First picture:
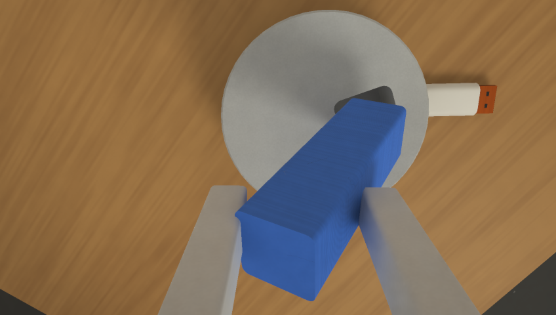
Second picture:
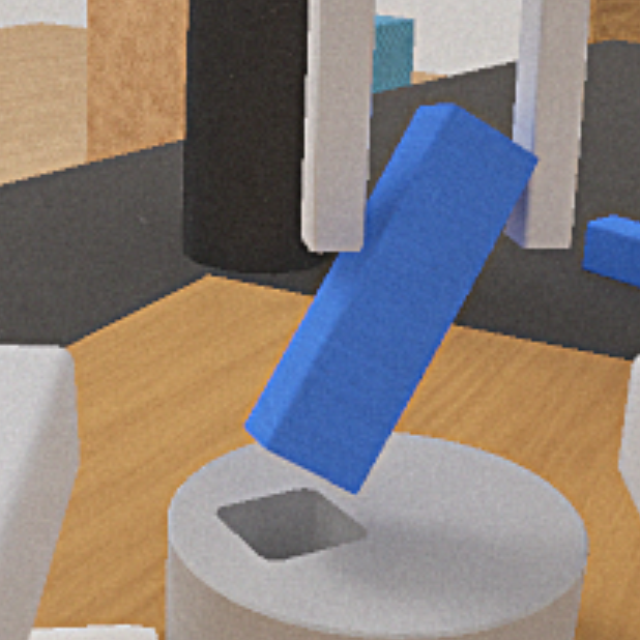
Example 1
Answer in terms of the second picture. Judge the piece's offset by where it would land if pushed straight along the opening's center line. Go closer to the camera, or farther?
Farther.
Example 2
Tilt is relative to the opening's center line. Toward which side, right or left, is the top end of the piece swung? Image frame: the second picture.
right
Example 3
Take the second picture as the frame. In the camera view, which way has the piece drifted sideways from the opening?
To the right
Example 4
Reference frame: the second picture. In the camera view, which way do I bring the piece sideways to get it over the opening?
To the left
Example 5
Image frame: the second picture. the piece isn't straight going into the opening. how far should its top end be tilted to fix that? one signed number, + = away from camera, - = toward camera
-20°
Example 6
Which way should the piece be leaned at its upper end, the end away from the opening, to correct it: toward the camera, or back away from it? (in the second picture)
Toward the camera
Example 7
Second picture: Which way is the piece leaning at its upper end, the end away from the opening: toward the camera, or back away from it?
Back away from it
